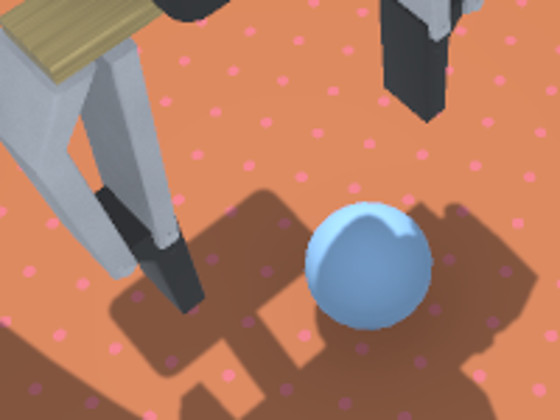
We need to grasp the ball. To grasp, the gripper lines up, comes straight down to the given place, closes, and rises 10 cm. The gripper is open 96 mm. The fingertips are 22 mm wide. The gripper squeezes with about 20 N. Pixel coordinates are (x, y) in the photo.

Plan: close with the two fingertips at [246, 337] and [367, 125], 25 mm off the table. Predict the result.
A finger catches its edge, and pushes it aside.
